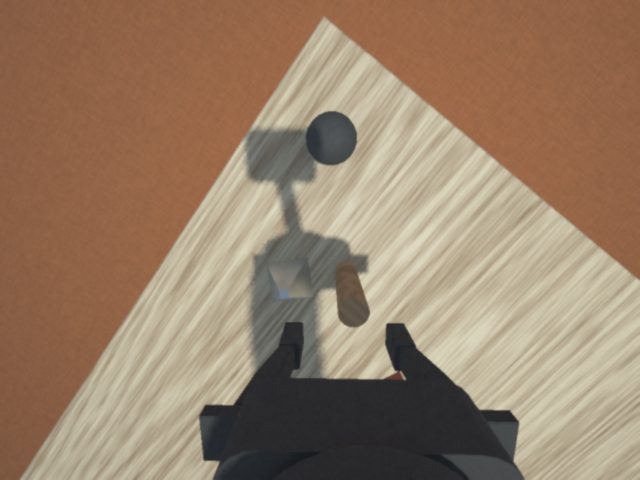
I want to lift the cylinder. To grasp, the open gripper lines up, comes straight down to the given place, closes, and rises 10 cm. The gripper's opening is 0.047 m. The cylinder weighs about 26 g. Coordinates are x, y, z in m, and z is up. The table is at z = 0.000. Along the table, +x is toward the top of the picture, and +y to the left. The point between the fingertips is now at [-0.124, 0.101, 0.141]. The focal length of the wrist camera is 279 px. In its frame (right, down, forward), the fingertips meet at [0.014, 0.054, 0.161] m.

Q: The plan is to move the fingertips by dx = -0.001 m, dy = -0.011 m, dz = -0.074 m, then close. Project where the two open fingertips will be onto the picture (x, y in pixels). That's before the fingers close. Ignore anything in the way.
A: [324, 289] and [380, 289]

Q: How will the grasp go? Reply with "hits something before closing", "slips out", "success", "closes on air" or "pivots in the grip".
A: success

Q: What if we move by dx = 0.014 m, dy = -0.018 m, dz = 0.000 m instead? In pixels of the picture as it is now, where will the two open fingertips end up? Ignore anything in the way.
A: [334, 311] and [417, 312]

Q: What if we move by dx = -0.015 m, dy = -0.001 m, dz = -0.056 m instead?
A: [311, 314] and [371, 314]
